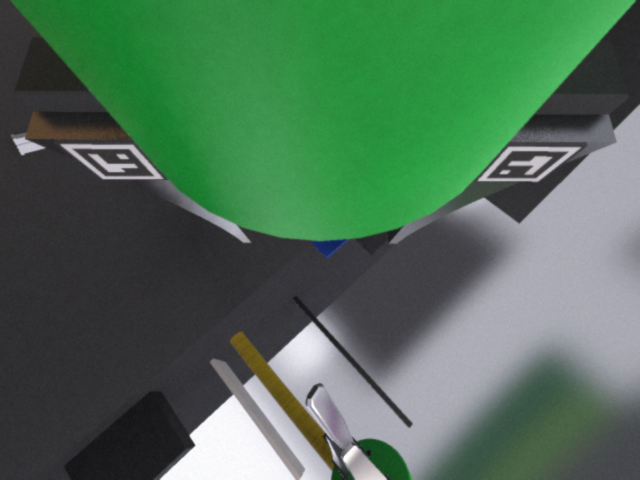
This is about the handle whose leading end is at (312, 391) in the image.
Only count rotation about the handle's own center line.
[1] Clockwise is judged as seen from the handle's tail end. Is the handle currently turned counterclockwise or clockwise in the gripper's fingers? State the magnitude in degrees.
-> Clockwise, 15°

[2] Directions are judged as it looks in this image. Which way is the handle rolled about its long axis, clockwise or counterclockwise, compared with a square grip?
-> Counterclockwise

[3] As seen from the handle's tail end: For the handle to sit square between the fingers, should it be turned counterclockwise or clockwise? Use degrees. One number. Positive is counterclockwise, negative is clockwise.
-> 15

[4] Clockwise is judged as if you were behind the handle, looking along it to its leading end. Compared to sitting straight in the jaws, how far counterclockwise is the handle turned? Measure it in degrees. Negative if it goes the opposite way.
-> -15

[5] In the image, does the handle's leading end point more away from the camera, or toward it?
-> Toward
